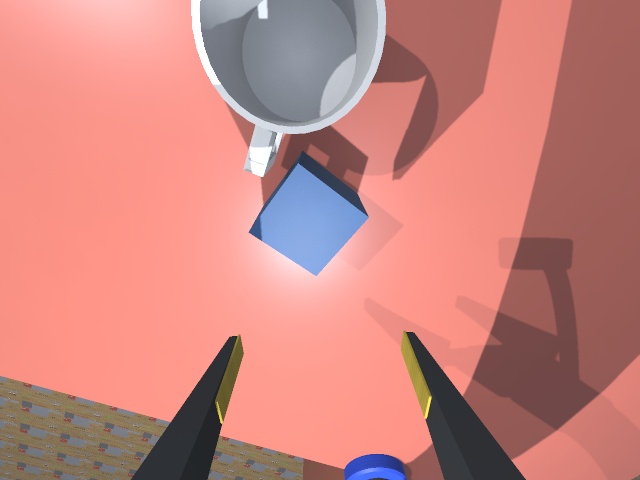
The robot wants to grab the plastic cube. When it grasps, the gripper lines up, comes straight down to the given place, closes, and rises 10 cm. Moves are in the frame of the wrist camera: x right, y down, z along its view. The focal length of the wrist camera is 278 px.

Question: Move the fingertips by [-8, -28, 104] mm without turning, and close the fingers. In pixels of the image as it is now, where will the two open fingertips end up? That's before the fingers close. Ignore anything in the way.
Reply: [266, 268] and [358, 266]

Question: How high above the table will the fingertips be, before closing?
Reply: 17 mm

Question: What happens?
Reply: The fingers miss it, and close on air.

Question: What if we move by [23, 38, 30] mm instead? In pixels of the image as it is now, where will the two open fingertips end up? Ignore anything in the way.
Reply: [293, 387] and [425, 384]

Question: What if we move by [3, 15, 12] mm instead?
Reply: [252, 363] and [400, 359]

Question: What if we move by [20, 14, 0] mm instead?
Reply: [280, 371] and [440, 367]

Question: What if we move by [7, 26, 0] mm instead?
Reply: [255, 394] and [414, 391]

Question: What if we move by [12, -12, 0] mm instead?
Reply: [265, 319] and [425, 316]

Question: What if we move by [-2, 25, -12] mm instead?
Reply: [231, 406] and [406, 402]

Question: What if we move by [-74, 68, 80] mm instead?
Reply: [177, 391] and [279, 389]

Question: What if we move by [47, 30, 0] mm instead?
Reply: [334, 402] and [493, 398]
